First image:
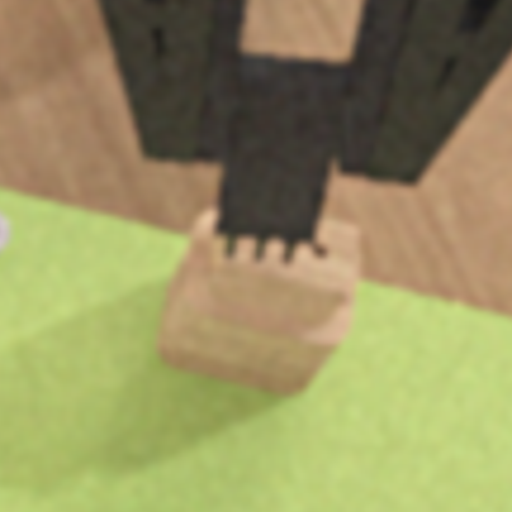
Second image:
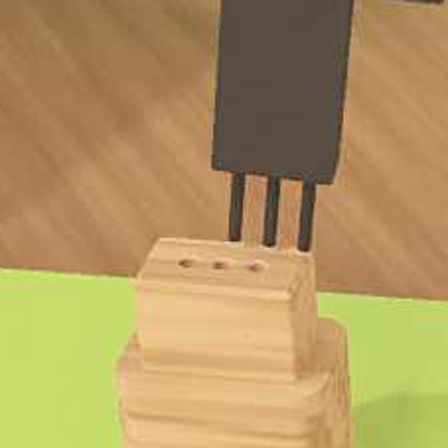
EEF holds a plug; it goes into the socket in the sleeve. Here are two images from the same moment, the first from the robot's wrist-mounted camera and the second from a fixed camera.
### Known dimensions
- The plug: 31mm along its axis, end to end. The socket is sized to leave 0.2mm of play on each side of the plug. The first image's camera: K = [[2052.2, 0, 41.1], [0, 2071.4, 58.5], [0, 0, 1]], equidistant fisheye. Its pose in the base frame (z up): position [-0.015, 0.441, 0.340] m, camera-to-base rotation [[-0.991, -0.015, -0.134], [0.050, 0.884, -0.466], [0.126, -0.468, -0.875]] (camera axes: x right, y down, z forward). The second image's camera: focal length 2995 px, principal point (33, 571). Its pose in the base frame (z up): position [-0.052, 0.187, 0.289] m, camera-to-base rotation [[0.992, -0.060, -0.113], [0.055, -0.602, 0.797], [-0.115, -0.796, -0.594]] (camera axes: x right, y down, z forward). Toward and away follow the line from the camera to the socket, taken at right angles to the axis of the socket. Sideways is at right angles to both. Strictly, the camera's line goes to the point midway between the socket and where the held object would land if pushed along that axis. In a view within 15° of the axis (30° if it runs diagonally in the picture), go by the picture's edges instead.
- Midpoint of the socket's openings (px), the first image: (292, 244)
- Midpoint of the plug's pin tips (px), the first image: (258, 257)
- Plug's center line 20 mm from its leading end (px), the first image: (279, 147)
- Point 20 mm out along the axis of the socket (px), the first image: (350, 146)
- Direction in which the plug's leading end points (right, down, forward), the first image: [0.01, 0.51, 0.86]
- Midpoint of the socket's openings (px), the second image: (222, 263)
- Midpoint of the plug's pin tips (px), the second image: (269, 243)
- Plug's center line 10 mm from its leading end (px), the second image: (278, 124)
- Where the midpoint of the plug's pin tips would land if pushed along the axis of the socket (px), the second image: (269, 250)
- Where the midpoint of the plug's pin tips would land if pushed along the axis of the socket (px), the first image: (257, 259)

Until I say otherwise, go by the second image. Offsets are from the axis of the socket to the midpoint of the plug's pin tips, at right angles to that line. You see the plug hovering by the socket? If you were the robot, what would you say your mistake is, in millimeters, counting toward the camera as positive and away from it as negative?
-1.3 mm

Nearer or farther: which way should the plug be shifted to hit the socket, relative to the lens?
Nearer

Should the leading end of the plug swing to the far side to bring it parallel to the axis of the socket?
No

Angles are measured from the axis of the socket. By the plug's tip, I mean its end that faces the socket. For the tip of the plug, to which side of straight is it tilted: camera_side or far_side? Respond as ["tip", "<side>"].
["tip", "far_side"]

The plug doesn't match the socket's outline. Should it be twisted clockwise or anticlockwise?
clockwise

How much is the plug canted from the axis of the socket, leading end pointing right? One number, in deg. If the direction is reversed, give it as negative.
-7

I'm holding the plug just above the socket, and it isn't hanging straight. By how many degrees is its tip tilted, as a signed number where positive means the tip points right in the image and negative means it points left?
-7°

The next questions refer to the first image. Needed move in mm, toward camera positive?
-3.0 mm

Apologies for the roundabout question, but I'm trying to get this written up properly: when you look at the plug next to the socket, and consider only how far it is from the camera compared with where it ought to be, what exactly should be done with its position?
Move it farther from the camera
